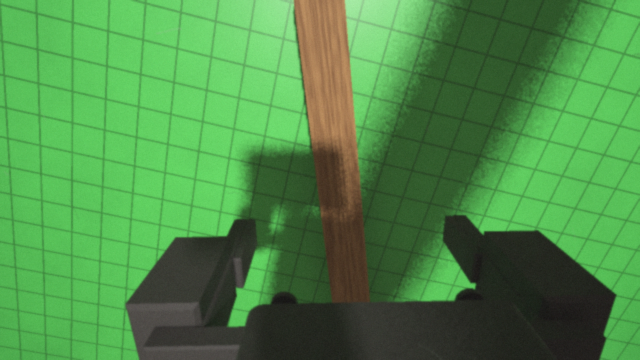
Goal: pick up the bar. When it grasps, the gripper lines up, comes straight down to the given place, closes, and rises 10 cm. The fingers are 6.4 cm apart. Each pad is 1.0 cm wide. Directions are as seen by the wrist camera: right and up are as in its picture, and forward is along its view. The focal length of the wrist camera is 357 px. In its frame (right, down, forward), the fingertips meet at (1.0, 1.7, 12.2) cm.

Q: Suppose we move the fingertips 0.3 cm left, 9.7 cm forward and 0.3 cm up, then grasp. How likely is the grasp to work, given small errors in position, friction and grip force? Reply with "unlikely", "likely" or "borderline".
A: borderline
